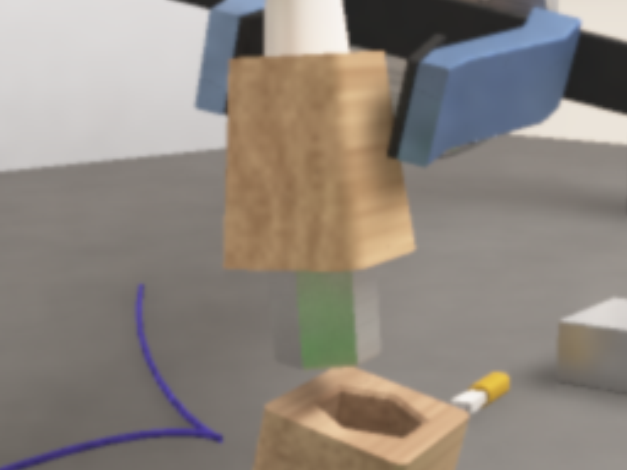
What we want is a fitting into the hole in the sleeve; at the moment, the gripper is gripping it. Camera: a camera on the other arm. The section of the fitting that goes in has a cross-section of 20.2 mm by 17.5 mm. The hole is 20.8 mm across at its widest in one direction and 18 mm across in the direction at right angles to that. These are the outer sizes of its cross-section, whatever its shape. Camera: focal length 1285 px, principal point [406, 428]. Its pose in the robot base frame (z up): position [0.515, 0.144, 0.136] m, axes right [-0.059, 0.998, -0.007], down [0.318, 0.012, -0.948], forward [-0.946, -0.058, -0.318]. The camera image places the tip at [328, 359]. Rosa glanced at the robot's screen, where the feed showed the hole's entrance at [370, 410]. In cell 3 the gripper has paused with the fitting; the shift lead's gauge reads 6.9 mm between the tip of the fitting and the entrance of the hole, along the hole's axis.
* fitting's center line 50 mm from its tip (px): [309, 86]
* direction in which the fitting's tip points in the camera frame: [0.05, 0.96, 0.27]
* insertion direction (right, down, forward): [-0.22, 0.89, 0.41]
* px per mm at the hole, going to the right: 5.3
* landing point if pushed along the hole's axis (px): [321, 391]
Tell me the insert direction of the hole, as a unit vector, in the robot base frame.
[-0.09, -0.23, -0.97]
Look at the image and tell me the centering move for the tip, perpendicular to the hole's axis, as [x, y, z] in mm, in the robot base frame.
[3.3, 9.8, -2.6]
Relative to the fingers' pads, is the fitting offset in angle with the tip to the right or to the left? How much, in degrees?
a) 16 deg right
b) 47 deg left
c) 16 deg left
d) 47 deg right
a
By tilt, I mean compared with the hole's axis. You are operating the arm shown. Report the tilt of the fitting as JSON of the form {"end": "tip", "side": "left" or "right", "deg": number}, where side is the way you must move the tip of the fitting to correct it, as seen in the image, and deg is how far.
{"end": "tip", "side": "left", "deg": 16}
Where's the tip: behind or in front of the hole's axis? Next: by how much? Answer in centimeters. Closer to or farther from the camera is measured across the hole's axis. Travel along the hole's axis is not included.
behind, 0.37 cm
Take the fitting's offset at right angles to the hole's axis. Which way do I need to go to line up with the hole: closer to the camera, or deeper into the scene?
Closer to the camera.
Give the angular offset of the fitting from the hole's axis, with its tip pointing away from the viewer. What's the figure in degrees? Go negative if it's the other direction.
-9
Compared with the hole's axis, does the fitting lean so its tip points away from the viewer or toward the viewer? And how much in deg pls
toward, 9 deg
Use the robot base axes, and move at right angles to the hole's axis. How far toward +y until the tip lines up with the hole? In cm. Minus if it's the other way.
0.98
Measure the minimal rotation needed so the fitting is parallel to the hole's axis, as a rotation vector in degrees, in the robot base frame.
[-16, 8, 0]
